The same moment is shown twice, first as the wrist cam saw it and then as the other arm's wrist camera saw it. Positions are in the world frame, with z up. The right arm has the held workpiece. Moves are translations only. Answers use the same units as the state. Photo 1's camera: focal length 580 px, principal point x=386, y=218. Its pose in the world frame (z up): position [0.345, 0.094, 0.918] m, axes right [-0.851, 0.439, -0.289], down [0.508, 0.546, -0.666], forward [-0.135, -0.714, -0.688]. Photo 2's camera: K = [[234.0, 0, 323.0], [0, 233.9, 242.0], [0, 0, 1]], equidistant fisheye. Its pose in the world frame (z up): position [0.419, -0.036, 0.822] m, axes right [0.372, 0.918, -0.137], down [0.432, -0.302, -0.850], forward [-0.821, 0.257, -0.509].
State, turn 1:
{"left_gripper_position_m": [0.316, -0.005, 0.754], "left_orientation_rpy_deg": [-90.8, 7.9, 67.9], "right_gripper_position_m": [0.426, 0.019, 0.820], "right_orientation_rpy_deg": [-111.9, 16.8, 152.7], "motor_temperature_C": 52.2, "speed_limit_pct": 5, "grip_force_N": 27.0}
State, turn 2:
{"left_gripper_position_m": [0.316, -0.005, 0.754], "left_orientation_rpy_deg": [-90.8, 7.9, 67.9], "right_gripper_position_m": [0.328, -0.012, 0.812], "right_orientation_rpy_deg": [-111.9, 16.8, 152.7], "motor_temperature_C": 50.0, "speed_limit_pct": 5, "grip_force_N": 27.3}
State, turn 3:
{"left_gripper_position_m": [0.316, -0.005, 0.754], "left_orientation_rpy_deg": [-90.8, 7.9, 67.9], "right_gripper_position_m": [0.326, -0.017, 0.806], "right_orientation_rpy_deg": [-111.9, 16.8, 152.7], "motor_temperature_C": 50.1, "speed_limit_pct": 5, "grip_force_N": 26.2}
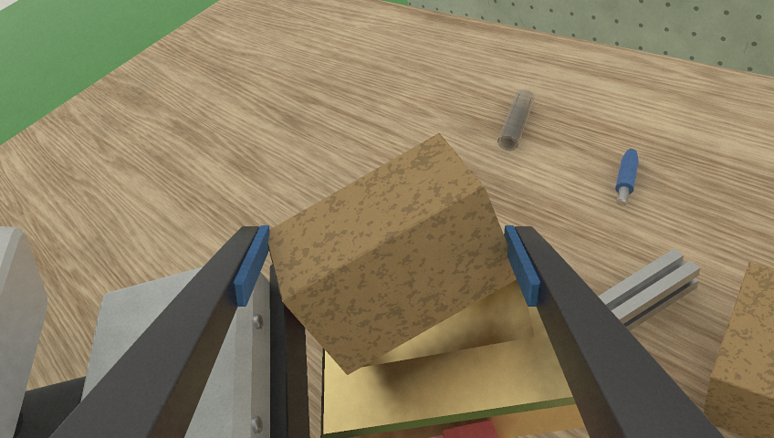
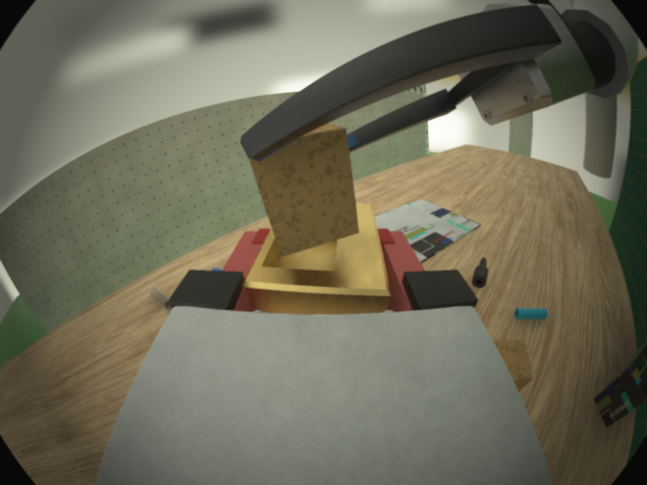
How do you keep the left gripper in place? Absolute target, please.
[0.316, -0.005, 0.754]
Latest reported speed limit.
5%
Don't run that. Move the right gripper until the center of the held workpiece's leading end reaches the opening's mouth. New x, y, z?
[0.323, -0.017, 0.794]
